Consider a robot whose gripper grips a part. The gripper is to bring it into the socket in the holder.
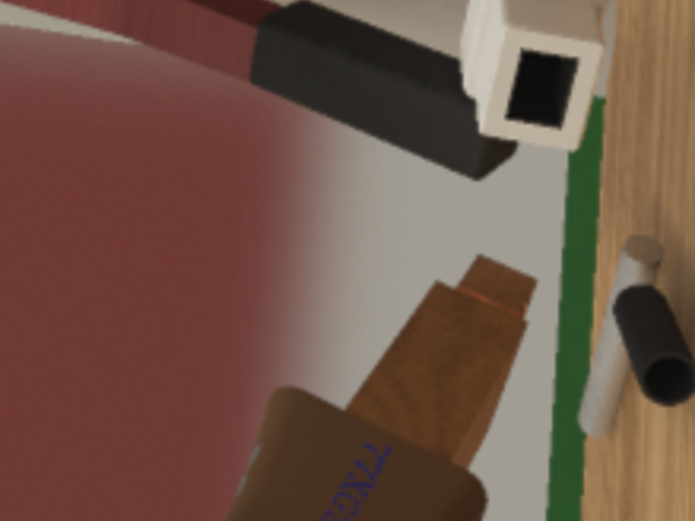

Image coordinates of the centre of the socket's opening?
(541, 89)
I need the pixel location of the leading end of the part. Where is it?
(496, 301)
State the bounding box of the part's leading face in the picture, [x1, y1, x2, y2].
[457, 254, 537, 347]
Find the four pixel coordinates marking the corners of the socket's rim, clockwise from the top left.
(521, 47), (580, 58), (561, 129), (504, 119)
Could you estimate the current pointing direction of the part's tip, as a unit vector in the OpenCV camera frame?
[0.42, -0.28, 0.87]
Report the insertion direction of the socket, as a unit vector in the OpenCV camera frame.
[0.11, -0.37, 0.92]
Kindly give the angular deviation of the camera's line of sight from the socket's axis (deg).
25
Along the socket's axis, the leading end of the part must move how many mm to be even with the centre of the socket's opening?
31.1 mm
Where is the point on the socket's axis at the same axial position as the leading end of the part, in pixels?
(565, 223)
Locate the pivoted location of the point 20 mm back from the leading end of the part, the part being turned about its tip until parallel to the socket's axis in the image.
(507, 424)
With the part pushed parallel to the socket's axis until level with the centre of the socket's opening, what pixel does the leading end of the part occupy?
(484, 157)
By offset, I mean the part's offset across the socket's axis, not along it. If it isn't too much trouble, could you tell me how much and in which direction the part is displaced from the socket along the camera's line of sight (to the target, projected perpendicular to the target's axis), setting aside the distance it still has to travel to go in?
8.0 mm away from the camera
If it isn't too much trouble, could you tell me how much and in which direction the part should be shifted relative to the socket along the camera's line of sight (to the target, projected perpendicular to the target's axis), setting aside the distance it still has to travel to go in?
8.0 mm toward the camera
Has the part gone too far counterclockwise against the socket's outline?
No
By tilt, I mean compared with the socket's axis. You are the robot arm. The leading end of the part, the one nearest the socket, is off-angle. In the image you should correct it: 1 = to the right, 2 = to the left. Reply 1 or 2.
2
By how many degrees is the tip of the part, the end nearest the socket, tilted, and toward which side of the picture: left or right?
17° to the right
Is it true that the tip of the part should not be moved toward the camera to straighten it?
No
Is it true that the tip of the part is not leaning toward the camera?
Yes
